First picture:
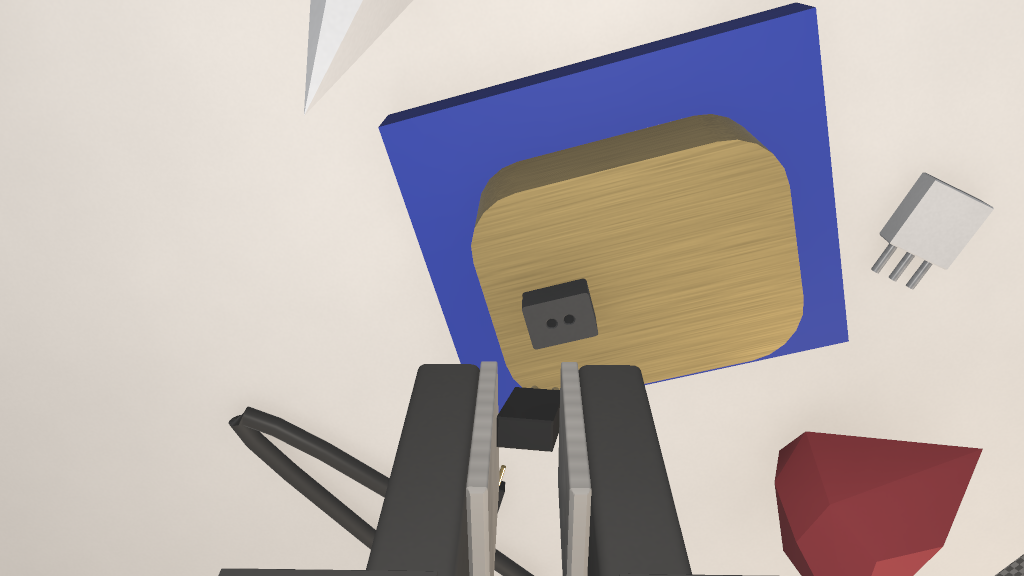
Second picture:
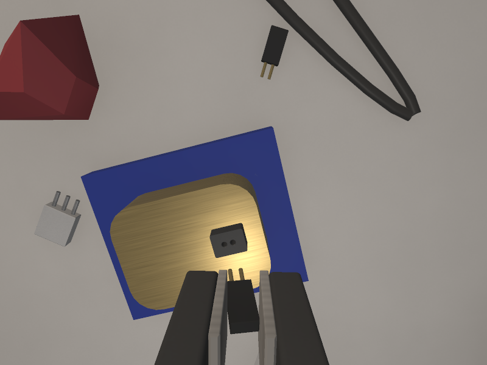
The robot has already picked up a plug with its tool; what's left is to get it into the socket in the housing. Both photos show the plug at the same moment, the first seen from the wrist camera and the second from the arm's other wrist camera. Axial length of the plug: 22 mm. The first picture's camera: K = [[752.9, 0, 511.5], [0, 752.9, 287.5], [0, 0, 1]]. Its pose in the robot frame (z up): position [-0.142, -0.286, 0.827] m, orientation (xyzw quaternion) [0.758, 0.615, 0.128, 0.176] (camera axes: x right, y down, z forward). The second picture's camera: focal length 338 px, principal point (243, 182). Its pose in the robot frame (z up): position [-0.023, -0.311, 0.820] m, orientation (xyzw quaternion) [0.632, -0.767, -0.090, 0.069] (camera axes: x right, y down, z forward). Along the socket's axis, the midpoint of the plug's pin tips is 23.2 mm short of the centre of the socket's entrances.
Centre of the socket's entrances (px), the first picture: (560, 321)
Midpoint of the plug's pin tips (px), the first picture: (545, 390)
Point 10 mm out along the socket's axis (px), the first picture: (562, 347)
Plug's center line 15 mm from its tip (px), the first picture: (531, 418)
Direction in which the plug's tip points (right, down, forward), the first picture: [0.18, -0.15, 0.97]
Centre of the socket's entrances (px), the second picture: (228, 243)
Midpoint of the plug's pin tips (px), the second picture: (235, 269)
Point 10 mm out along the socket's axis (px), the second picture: (227, 254)
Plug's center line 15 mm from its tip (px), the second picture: (241, 306)
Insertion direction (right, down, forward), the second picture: [0.01, -0.22, 0.97]
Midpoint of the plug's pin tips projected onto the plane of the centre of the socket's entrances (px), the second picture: (237, 241)
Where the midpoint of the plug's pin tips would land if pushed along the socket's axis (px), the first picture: (543, 325)
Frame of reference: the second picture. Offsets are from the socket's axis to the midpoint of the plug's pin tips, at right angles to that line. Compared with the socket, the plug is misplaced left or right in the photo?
Right
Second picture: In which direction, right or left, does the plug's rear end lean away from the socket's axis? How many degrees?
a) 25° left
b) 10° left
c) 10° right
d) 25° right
c
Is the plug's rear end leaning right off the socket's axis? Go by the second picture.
Yes
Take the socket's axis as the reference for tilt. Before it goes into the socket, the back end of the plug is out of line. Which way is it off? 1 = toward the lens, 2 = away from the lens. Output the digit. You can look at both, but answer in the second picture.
2
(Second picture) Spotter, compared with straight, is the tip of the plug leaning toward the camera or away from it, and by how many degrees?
Toward the camera, 16°
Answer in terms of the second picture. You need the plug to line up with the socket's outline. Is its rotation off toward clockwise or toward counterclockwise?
It's off toward clockwise.
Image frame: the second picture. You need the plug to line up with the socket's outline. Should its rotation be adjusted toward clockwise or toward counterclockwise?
It should be adjusted toward counterclockwise.
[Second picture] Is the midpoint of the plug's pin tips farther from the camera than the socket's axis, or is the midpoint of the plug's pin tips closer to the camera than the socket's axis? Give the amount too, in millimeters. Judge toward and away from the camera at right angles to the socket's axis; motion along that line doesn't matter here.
1.1 mm closer
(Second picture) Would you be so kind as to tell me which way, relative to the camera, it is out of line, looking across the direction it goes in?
Toward the camera
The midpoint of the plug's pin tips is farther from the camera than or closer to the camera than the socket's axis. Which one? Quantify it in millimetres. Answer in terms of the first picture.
0.6 mm farther
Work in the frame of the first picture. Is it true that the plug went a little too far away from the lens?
Yes
